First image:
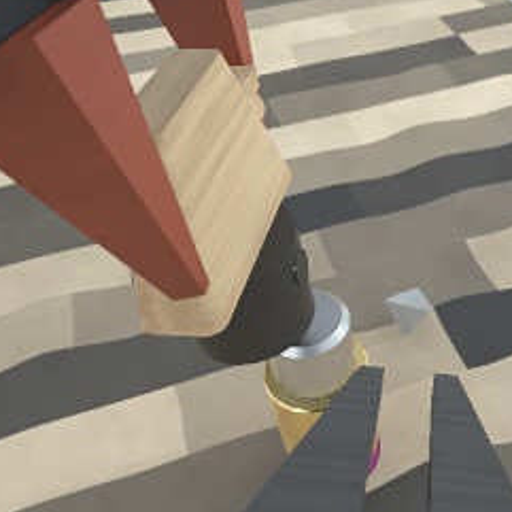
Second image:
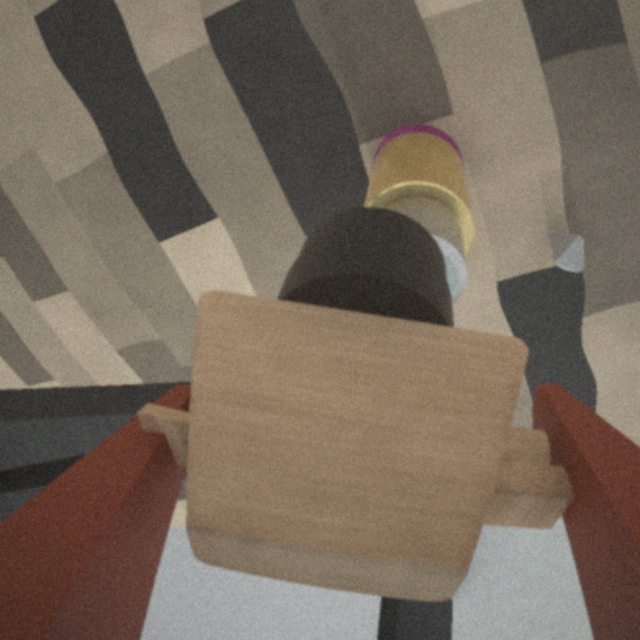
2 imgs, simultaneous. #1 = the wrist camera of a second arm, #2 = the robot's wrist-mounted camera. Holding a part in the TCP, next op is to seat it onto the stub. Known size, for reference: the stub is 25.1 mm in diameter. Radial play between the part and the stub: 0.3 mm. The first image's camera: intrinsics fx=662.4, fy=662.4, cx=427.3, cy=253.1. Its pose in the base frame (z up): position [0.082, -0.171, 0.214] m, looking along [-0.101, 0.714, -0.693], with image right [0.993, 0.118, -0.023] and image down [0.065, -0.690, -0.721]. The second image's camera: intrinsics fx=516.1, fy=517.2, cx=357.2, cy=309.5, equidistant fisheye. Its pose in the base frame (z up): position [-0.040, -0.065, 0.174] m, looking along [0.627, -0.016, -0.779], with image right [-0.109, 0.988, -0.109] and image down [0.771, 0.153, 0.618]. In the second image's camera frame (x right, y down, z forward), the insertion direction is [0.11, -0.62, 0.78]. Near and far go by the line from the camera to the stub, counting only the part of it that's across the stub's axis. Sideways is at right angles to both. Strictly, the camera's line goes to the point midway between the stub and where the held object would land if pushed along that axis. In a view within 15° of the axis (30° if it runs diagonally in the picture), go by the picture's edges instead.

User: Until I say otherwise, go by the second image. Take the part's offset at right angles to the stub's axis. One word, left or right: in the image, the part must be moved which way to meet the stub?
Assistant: right
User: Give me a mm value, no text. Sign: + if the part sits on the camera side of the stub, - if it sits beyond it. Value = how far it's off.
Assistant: 9.3
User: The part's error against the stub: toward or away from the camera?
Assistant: Toward
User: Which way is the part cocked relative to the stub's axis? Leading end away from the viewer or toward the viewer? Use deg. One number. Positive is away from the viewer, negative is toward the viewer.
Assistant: 3
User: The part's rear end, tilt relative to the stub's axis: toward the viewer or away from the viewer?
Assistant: Toward
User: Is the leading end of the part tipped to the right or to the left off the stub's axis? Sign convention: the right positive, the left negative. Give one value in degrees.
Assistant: 0
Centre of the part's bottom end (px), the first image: (254, 316)
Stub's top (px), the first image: (304, 317)
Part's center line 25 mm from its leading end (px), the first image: (227, 245)
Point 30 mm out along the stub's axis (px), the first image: (286, 239)
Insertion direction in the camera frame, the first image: [0.02, 0.72, 0.69]
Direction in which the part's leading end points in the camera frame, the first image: [0.07, 0.72, 0.69]
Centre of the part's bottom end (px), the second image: (371, 274)
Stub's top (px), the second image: (415, 282)
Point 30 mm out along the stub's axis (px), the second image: (412, 371)
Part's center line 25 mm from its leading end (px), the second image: (359, 351)
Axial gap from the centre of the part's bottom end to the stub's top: 12.0 mm
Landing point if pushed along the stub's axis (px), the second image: (376, 245)
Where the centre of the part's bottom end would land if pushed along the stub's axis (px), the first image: (263, 345)
